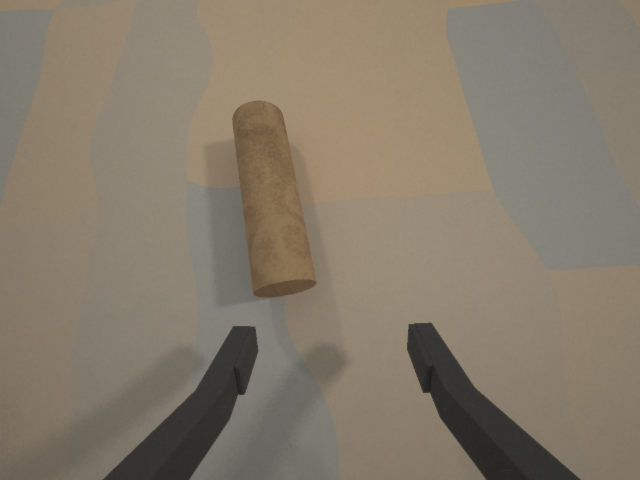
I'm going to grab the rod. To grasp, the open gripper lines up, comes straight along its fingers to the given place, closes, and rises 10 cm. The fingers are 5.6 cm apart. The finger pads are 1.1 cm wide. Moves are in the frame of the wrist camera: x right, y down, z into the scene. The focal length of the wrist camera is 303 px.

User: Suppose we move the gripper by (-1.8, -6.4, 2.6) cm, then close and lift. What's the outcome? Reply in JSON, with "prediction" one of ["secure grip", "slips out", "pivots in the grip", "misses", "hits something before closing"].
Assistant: {"prediction": "slips out"}

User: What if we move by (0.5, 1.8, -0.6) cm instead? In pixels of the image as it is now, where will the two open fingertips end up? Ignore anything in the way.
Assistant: (268, 395) and (428, 394)
